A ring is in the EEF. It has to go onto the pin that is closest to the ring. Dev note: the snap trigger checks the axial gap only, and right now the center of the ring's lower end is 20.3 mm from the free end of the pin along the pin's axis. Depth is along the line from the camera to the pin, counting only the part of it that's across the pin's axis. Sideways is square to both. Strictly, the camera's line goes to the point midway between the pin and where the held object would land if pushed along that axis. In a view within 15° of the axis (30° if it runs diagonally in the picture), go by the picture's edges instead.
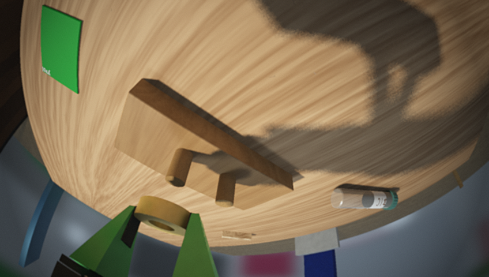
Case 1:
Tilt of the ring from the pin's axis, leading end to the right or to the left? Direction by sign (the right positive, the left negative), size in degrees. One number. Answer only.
2
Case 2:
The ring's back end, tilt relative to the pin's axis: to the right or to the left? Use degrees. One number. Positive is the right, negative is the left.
-2
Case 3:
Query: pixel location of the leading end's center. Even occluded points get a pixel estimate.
(166, 209)
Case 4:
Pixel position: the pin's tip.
(174, 182)
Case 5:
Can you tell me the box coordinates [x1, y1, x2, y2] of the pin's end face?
[165, 176, 185, 187]
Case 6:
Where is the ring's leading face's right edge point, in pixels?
(193, 219)
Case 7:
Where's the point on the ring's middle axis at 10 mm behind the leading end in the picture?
(161, 224)
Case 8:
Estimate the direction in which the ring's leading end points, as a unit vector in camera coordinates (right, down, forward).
[0.09, -0.69, 0.71]
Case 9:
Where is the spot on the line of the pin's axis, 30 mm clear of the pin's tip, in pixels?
(162, 224)
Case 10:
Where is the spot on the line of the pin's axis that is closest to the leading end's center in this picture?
(166, 209)
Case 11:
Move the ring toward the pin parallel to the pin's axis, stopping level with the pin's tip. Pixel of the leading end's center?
(174, 181)
